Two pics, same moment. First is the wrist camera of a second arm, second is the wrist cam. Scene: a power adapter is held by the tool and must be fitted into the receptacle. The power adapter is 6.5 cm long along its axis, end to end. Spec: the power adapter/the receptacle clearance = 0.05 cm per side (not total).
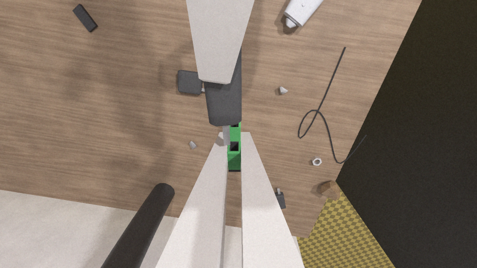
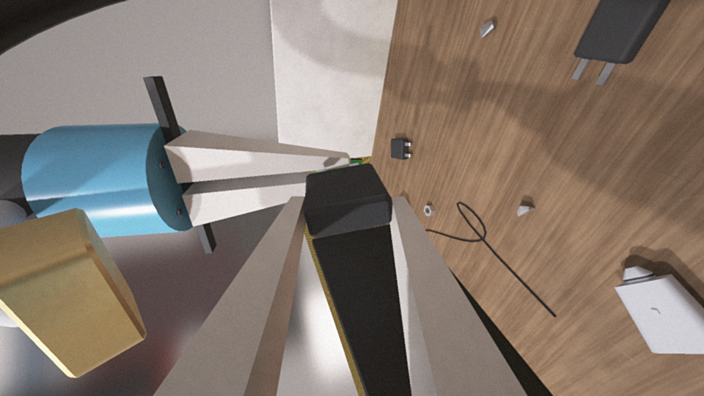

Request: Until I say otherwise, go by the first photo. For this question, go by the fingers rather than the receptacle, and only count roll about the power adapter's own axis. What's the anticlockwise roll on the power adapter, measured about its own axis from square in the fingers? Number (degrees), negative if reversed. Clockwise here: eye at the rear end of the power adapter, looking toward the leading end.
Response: 8
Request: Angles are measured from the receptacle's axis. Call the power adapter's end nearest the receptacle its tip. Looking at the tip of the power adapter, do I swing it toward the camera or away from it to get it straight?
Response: Away
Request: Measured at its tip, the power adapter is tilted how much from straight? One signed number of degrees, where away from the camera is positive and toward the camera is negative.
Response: -8°
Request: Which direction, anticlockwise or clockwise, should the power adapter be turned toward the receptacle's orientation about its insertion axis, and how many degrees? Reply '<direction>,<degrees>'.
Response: clockwise,8
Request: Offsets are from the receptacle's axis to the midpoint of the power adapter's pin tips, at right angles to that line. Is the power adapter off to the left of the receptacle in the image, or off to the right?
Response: It's off to the left.
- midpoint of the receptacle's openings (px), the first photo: (234, 134)
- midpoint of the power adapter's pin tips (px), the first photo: (225, 132)
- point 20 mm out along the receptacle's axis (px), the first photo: (233, 111)
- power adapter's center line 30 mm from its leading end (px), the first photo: (222, 91)
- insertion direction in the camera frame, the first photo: [0.00, 0.69, 0.72]
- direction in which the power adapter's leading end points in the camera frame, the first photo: [0.02, 0.79, 0.62]
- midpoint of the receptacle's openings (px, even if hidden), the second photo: (339, 175)
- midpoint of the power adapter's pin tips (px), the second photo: (338, 168)
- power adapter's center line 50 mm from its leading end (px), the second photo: (346, 204)
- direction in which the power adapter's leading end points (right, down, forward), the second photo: [-0.14, -0.47, 0.87]
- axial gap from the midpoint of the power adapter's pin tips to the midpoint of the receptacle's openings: 2.1 mm
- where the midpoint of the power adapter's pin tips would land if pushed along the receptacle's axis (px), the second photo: (338, 167)
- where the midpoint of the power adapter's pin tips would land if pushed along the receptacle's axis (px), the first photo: (225, 134)
